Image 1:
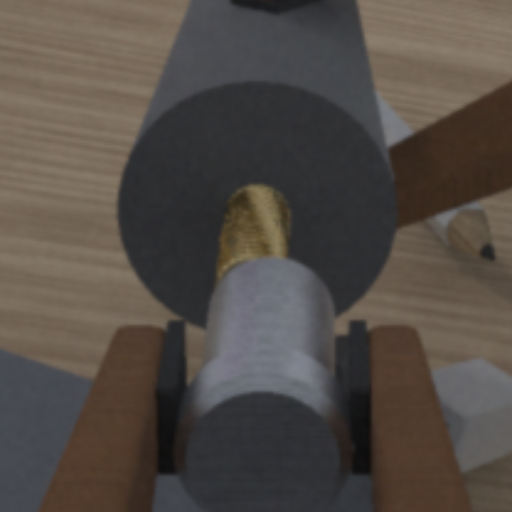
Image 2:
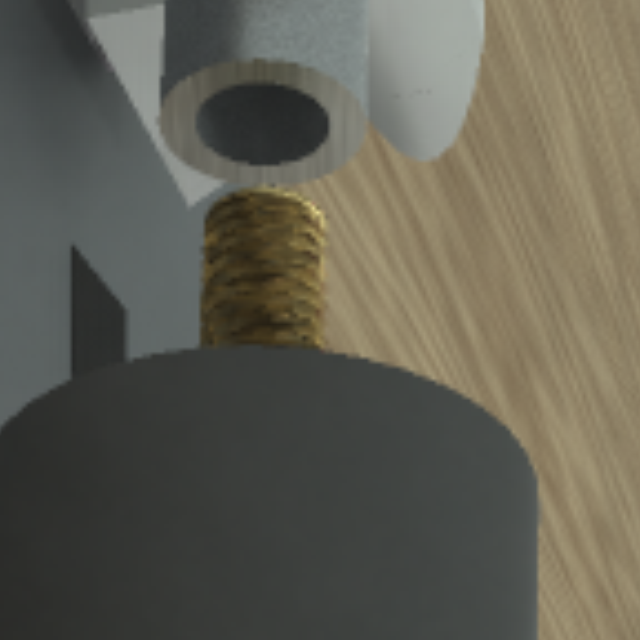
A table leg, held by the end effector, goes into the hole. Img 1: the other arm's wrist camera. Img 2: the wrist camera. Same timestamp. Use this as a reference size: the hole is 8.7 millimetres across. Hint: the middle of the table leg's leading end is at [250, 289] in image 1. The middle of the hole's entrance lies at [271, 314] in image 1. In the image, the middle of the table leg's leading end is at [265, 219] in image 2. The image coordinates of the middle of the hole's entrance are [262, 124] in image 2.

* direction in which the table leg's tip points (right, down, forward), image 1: [-0.01, 0.29, -0.96]
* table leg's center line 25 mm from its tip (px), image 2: [257, 562]
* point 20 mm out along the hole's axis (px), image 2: [252, 388]
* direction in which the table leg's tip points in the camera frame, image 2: [0.01, -0.85, 0.53]
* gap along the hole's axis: 5.7 mm
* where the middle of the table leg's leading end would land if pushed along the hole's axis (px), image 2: [267, 148]
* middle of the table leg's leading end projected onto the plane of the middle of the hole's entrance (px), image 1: [248, 312]
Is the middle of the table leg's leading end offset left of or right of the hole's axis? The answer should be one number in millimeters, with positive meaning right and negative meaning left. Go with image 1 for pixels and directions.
-2.5
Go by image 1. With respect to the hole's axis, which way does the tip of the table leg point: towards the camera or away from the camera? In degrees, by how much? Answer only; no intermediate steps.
away, 1°
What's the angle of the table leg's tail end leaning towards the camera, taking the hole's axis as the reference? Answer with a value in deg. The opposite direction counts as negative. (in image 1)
1
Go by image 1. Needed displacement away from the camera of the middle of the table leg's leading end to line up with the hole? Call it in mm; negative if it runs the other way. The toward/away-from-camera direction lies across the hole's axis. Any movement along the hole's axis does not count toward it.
0.1
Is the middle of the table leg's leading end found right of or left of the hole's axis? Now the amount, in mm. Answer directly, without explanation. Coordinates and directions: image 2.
right, 0.4 mm
